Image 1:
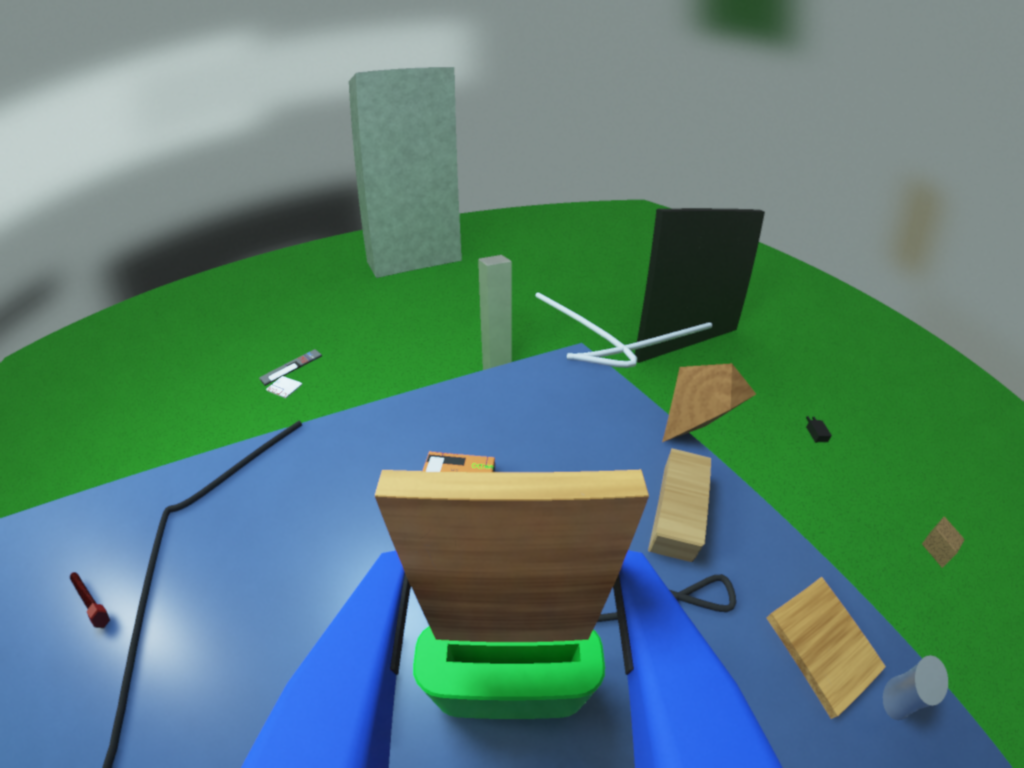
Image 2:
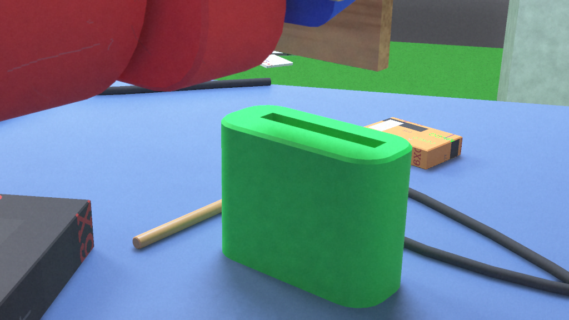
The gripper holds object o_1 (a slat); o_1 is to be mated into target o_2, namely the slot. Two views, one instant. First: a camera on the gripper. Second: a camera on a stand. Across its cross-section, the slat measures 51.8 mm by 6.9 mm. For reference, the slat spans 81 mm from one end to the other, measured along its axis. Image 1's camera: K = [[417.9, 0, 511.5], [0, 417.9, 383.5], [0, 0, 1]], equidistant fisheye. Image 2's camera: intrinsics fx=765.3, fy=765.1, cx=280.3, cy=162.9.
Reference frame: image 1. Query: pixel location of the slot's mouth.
[513, 654]
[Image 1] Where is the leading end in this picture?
[512, 633]
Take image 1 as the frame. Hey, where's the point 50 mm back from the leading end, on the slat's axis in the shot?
[511, 566]
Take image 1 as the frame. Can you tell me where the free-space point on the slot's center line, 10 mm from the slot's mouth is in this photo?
[513, 647]
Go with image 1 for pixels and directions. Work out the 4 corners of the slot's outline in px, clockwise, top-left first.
[447, 643], [579, 643], [580, 661], [445, 661]
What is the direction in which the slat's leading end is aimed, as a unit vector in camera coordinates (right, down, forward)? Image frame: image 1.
[0.00, 0.81, 0.59]
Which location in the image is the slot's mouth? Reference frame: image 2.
[320, 129]
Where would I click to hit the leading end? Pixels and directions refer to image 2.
[321, 58]
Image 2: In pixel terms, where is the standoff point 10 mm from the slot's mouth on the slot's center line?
[321, 103]
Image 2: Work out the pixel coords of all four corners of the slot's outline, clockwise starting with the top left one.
[259, 117], [272, 112], [386, 142], [374, 148]
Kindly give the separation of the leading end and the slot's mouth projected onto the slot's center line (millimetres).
27.2 mm
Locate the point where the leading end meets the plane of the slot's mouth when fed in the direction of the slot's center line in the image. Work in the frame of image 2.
[318, 129]
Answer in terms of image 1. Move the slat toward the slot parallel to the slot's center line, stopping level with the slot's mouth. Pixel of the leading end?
[512, 655]
